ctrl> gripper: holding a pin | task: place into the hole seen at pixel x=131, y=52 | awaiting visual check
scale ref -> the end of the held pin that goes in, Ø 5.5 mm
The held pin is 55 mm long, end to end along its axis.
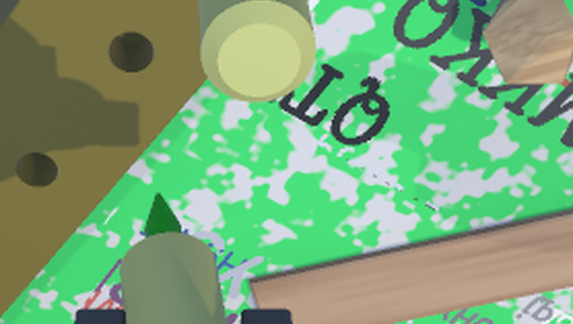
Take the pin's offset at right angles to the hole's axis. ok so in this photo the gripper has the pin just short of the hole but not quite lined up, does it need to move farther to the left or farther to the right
farther to the left
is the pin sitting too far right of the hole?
yes
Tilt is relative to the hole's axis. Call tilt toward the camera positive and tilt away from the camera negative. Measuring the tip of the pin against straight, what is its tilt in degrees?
+2°
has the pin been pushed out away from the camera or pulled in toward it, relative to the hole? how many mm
pushed out away from the camera, 11.5 mm
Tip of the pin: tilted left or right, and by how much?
Left by 6°
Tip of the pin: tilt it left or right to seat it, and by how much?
Right by 6°
